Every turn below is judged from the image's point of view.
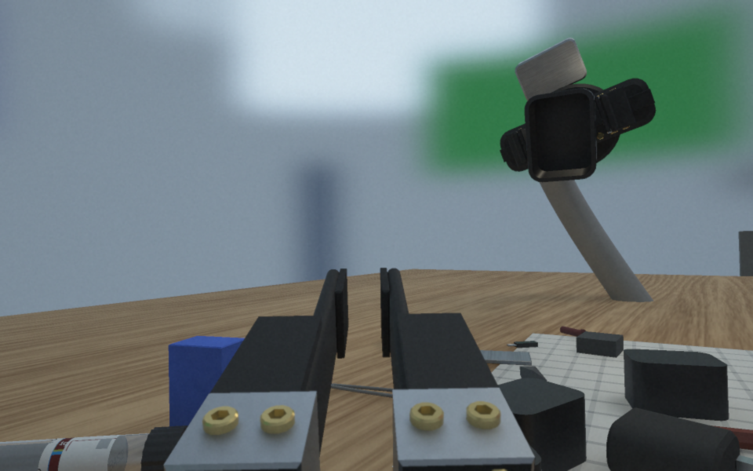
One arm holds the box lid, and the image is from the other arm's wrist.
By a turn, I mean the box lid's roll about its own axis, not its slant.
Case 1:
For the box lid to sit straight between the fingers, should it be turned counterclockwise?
yes
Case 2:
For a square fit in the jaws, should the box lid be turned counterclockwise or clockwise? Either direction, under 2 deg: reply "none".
counterclockwise
